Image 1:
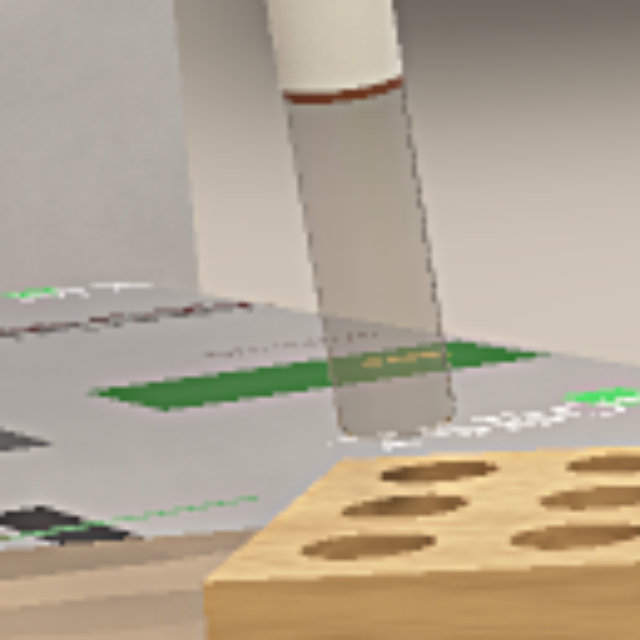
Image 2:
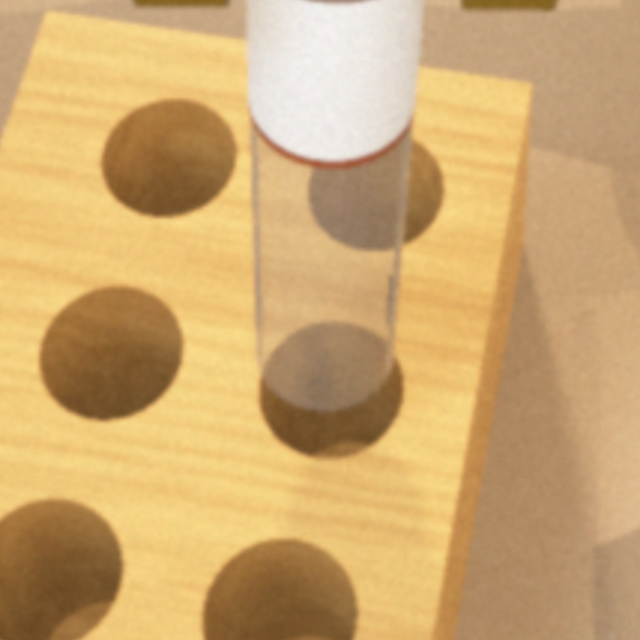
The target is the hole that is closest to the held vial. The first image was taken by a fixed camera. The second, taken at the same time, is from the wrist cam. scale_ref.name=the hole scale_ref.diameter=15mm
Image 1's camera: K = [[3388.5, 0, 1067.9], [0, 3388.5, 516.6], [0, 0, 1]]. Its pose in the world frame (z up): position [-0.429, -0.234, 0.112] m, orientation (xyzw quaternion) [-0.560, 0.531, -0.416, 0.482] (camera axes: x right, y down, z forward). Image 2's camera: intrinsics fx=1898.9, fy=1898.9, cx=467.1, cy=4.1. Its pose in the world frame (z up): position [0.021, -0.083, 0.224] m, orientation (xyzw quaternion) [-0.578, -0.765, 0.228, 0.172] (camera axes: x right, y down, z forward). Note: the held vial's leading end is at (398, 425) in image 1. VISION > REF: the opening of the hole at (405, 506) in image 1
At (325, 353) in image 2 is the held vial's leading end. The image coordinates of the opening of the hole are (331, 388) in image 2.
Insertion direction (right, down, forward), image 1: [0.05, 0.98, 0.19]
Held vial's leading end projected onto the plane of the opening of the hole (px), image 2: (331, 391)
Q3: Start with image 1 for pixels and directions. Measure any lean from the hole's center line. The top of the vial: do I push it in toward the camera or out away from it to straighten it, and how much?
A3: Out away from the camera, 8 degrees
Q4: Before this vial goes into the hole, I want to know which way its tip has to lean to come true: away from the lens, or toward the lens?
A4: Toward the lens
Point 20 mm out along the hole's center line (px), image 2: (318, 307)
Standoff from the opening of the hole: 0.97 cm
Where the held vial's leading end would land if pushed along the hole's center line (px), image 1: (405, 506)
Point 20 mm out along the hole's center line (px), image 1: (391, 338)
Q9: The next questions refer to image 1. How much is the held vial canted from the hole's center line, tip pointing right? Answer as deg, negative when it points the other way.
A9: 4
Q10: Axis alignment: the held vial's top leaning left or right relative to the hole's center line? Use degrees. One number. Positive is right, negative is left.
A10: -4
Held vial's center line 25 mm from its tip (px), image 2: (329, 207)
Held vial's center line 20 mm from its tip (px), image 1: (371, 261)
